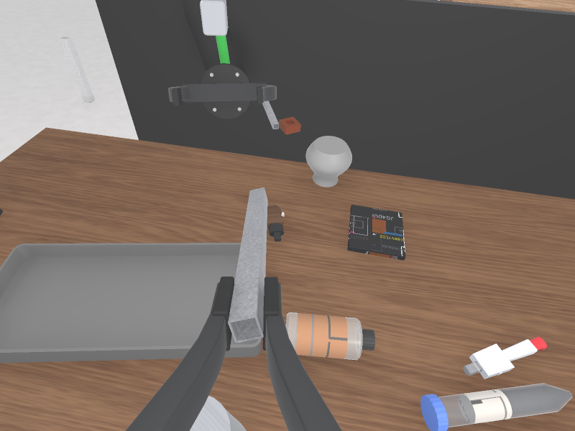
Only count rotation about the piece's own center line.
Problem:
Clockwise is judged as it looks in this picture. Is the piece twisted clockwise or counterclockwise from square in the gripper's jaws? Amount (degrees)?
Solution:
counterclockwise, 14°
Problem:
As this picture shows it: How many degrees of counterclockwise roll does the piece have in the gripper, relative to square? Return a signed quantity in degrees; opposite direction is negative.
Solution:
+14
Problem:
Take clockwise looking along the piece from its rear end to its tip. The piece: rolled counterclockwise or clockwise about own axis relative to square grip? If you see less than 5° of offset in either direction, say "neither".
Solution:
counterclockwise
